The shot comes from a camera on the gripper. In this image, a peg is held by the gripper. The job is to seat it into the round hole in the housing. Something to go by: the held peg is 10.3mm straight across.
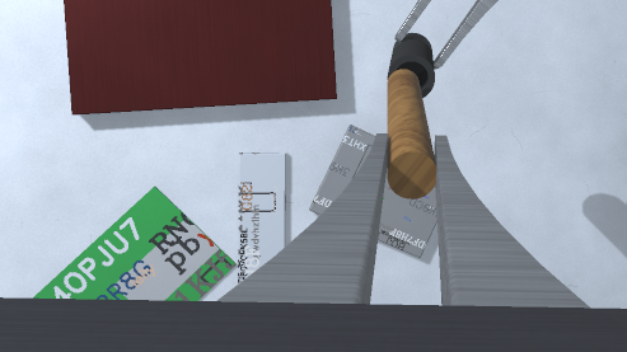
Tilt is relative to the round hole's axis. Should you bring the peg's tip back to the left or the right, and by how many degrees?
The right, 2.6°
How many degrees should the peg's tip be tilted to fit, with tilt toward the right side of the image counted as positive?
2.6°
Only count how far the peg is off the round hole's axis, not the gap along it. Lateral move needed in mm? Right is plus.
2.5 mm
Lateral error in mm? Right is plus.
-2.5 mm
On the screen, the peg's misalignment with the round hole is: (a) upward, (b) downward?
(b) downward
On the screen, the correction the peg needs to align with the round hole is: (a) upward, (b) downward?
(a) upward
